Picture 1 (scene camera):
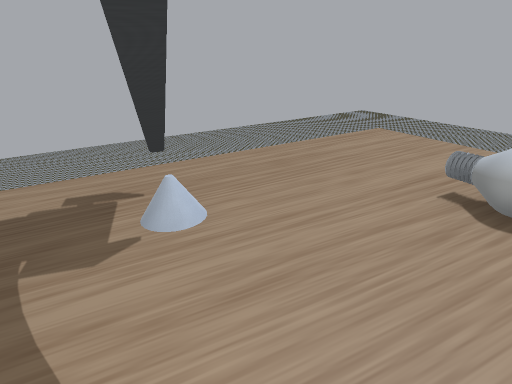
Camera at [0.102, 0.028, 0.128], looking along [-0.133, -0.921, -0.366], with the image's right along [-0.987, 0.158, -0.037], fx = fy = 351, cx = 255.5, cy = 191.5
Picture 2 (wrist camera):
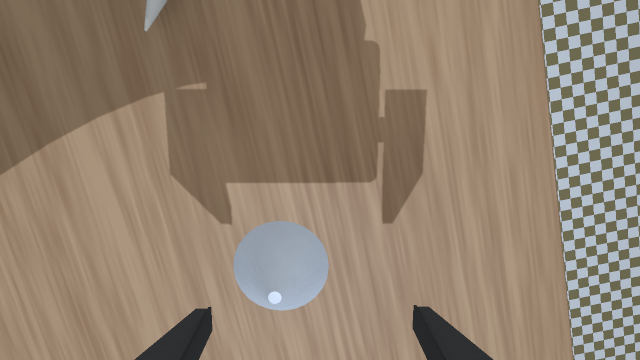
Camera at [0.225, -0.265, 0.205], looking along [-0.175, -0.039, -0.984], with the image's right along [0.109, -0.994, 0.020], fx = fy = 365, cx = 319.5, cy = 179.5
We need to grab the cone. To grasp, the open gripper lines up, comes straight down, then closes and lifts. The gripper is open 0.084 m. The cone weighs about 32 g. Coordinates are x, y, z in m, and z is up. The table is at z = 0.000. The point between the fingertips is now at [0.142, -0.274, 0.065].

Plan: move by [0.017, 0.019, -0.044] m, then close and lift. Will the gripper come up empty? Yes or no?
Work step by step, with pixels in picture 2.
Open fingertips: [200, 239] and [360, 238]
Their height above the table: 0.021 m
Way in: clear.
Between the pads: nothing. They close 0.005 m to the side of it.
Answer: Yes
